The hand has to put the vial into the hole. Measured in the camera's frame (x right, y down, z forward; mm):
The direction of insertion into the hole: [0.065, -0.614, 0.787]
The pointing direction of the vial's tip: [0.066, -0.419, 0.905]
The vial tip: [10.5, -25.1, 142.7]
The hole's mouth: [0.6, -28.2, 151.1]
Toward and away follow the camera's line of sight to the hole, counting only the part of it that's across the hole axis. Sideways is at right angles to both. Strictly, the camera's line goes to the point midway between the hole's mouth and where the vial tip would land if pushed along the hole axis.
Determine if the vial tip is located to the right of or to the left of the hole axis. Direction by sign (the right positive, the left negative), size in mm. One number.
10.2
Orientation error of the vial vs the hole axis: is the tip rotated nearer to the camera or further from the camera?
further
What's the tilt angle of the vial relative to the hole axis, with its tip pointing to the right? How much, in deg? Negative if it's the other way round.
1
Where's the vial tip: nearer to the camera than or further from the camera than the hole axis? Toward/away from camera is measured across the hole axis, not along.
nearer
